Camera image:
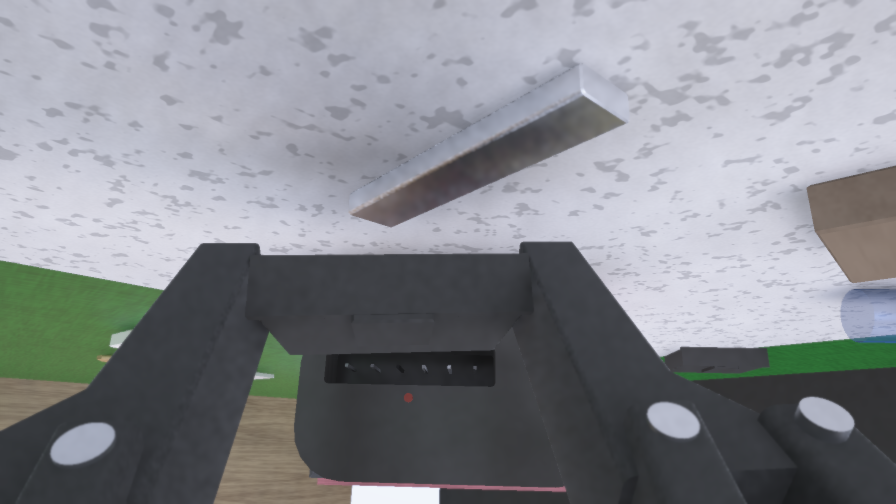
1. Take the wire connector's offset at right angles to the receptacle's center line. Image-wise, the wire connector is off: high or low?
High
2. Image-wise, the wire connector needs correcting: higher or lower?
Lower
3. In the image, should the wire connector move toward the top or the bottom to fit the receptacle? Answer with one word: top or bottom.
bottom
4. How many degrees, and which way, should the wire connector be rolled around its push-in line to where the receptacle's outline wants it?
3.8° clockwise.
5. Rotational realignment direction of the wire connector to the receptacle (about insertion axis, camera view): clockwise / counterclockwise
clockwise
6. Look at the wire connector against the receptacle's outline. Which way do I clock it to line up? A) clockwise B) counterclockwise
A
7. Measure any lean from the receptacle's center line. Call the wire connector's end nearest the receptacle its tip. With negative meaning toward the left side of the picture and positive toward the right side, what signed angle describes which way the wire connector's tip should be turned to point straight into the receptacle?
+7.3°
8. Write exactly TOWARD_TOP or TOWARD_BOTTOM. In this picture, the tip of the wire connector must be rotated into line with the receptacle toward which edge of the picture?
TOWARD_TOP
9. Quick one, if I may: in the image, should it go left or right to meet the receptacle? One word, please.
right
